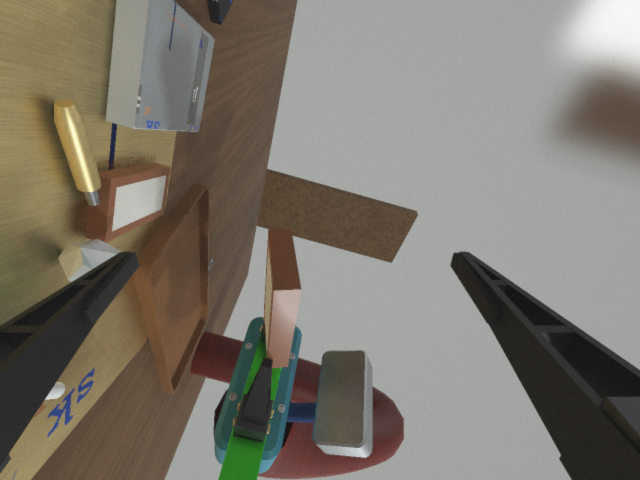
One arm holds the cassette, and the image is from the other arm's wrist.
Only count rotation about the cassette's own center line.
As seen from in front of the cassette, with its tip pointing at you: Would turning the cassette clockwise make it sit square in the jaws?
Yes

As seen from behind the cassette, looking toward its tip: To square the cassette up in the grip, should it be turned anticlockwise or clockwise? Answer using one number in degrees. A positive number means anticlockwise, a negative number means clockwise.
17

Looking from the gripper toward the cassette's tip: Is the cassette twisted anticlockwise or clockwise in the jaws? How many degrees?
17° clockwise

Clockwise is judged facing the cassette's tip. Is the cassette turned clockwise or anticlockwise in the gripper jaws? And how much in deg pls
17° anticlockwise
